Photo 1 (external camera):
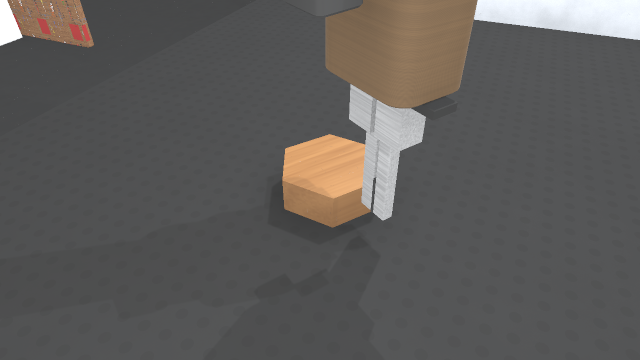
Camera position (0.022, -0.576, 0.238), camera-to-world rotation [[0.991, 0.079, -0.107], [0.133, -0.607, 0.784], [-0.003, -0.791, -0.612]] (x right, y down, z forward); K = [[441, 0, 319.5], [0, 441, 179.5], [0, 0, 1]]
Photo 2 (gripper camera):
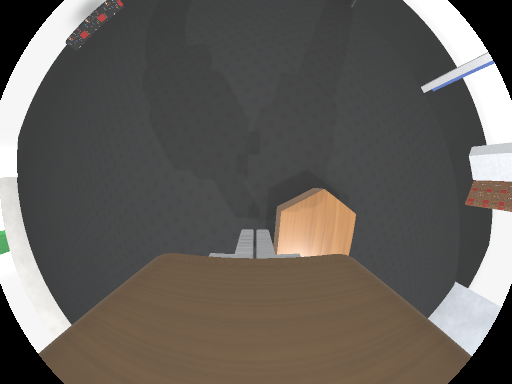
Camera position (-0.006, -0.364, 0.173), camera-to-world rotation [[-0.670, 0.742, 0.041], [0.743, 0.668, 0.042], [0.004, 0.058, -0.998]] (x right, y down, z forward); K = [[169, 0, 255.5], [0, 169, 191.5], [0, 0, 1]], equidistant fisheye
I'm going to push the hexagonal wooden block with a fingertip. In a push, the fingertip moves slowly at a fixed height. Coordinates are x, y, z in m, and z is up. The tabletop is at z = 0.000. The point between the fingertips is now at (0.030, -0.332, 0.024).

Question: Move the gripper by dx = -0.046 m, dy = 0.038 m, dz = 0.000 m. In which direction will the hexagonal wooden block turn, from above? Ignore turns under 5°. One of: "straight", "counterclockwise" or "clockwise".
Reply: clockwise
